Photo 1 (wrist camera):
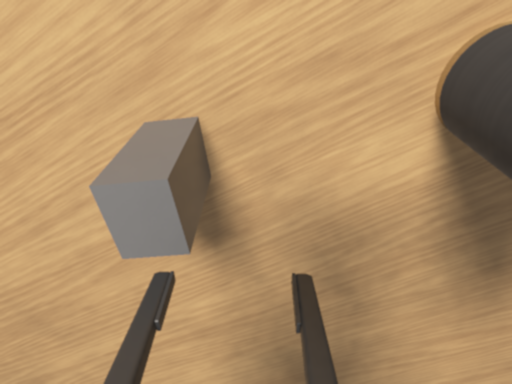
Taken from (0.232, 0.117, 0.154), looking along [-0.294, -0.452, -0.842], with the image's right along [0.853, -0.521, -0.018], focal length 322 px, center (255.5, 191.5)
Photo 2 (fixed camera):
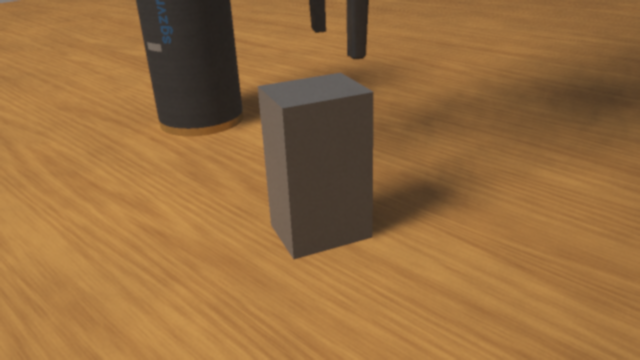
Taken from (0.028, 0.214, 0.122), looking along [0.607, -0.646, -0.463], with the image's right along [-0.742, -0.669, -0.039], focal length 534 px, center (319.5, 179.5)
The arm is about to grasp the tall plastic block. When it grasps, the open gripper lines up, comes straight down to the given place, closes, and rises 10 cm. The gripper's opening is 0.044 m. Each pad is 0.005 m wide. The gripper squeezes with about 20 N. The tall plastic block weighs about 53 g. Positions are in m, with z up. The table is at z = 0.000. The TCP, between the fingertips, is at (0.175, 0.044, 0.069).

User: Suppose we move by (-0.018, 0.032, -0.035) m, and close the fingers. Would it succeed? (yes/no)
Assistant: yes

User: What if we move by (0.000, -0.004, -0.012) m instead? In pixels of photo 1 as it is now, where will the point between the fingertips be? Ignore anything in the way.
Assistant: (240, 259)

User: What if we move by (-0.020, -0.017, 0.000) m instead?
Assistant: (216, 318)
